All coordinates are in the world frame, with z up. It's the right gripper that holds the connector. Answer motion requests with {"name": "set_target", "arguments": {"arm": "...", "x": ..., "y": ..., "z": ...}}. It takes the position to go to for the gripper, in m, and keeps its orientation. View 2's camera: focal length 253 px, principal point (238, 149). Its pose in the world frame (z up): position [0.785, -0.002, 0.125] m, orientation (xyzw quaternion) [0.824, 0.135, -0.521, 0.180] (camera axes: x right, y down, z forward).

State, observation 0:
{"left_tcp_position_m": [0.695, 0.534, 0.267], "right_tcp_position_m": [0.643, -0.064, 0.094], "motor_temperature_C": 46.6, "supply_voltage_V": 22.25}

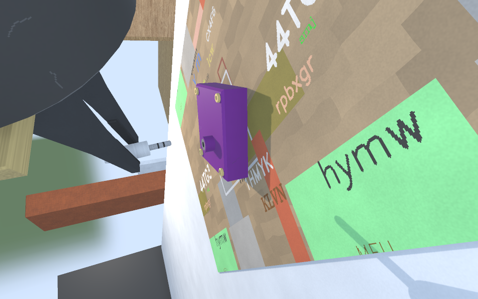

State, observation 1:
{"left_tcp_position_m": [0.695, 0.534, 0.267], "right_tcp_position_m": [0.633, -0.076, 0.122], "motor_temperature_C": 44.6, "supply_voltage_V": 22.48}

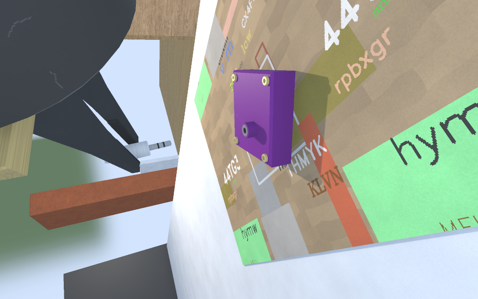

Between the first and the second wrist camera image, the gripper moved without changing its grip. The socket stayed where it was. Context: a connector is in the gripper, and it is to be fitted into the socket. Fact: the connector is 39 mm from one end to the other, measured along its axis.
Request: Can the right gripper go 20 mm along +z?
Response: {"name": "set_target", "arguments": {"arm": "right", "x": 0.633, "y": -0.076, "z": 0.142}}
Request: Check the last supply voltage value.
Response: 22.48 V
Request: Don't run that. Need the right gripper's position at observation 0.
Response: [0.643, -0.064, 0.094]
